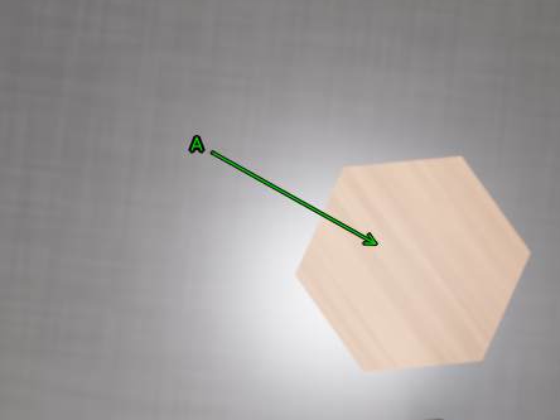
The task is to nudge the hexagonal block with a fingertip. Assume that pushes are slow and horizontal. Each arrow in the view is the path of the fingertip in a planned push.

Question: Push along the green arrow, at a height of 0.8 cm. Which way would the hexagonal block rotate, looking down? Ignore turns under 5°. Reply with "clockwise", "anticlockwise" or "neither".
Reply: neither
